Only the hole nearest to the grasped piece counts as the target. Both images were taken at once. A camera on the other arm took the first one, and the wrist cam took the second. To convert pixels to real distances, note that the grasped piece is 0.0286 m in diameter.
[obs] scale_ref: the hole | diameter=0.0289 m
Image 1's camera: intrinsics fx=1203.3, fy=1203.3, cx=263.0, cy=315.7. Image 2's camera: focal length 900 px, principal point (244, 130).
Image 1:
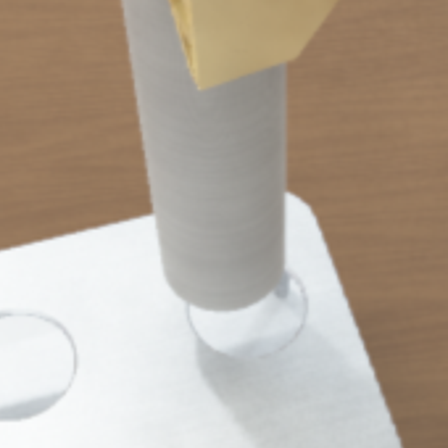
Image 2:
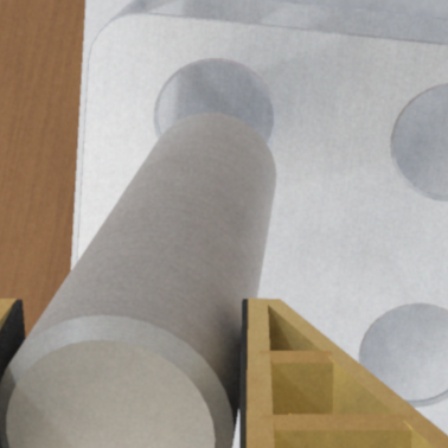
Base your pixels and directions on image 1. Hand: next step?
Swing the grasped piece's rear end 4 degrees closer to the camera, pivoting on its tip. Move the grasped piece 0.0055 m right and 0.0026 m farther from the camera. Then guide it straight in.
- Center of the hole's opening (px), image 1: (246, 304)
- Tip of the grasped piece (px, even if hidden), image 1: (223, 264)
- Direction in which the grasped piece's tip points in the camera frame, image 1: [0.01, 0.53, 0.85]
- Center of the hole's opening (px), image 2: (215, 119)
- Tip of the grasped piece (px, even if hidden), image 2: (213, 172)
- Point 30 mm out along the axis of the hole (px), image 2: (209, 153)
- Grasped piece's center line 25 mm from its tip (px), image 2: (197, 211)
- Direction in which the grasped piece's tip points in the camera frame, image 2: [0.09, -0.26, 0.96]
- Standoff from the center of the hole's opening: 0.0240 m
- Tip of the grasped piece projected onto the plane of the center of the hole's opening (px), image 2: (217, 143)
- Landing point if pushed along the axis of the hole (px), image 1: (224, 313)
